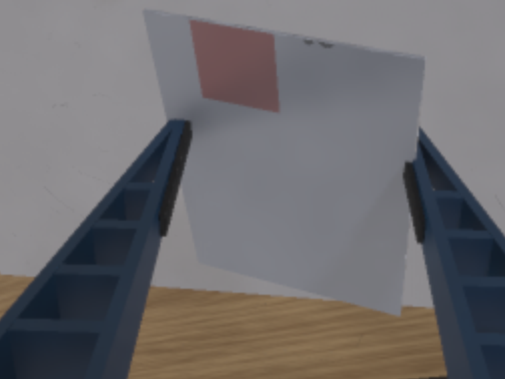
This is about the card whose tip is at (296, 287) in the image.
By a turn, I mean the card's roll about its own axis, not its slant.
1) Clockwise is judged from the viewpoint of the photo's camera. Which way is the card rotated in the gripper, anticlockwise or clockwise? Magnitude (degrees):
Clockwise, 16 degrees
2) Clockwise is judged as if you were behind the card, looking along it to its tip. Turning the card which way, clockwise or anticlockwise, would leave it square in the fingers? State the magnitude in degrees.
Anticlockwise, 16 degrees
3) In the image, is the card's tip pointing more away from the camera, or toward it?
Away
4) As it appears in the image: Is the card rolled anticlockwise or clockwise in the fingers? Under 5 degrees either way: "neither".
Clockwise
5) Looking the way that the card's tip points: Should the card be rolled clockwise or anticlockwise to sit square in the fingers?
Anticlockwise
